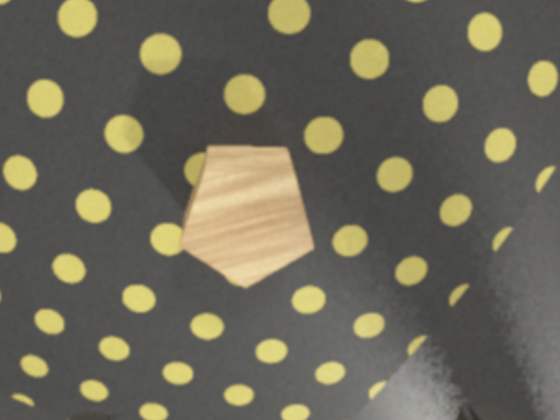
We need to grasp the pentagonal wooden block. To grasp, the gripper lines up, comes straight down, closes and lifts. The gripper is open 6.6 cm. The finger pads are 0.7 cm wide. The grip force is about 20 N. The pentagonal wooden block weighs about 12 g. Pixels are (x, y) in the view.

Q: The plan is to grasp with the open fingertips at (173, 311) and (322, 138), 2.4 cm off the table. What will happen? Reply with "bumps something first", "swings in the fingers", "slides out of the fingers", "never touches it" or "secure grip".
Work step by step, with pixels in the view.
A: Way in: clear.
Between the pads: nothing. They close 0.3 cm short of it.
Answer: never touches it
